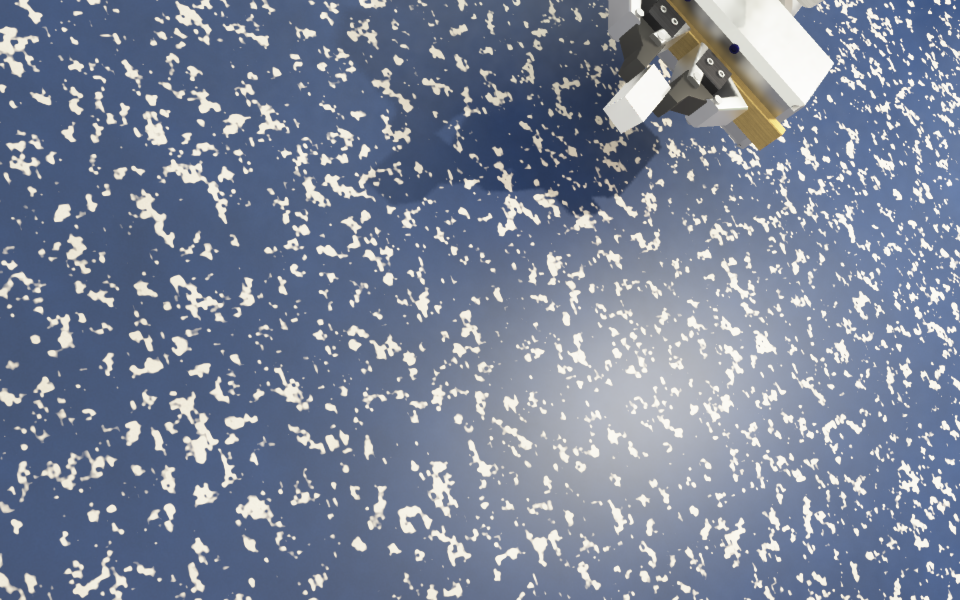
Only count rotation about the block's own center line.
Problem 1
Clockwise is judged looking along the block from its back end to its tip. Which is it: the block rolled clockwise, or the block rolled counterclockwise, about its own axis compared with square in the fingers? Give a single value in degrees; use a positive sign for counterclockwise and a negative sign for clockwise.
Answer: 7.5
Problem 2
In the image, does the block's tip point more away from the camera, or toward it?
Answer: toward
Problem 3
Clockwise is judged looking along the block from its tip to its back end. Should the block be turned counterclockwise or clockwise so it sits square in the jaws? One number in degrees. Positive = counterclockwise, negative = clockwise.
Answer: 7.5
